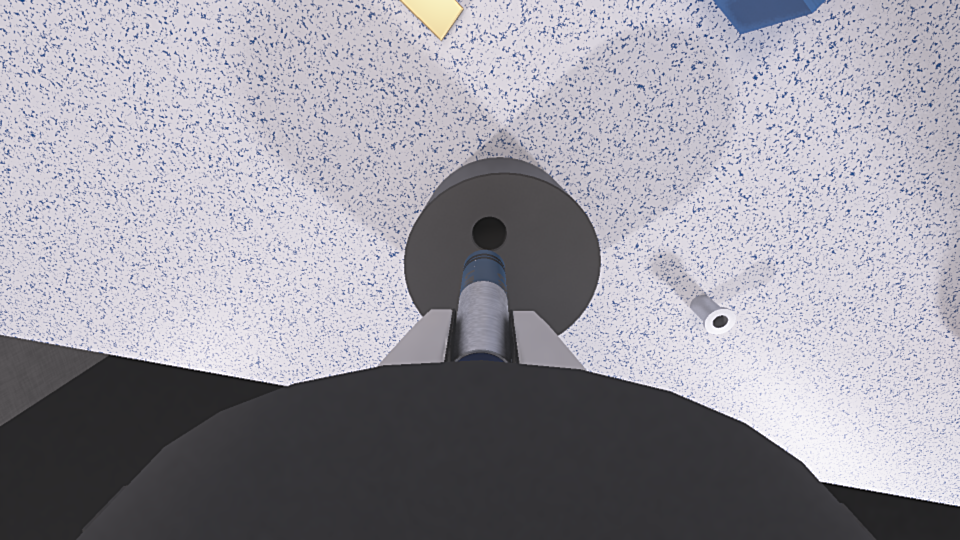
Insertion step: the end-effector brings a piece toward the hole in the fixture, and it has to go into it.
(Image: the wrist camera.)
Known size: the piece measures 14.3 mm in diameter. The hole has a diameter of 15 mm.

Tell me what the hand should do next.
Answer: Tilt the piece's tail end 5° nearer to the camera, pivoting on its leading end. Shift the piece 2.1 mm to the right and 1.6 mm nearer to the camera. Then slide it straight in.
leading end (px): [484, 267]
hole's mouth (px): [489, 234]
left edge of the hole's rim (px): [471, 234]
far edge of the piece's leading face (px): [484, 285]
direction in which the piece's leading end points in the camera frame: [0.03, -0.48, 0.87]
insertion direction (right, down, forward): [0.02, -0.40, 0.91]
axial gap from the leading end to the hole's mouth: 32.2 mm
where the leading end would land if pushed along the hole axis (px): [484, 237]
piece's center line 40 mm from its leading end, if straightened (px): [483, 333]
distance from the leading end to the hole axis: 2.6 mm
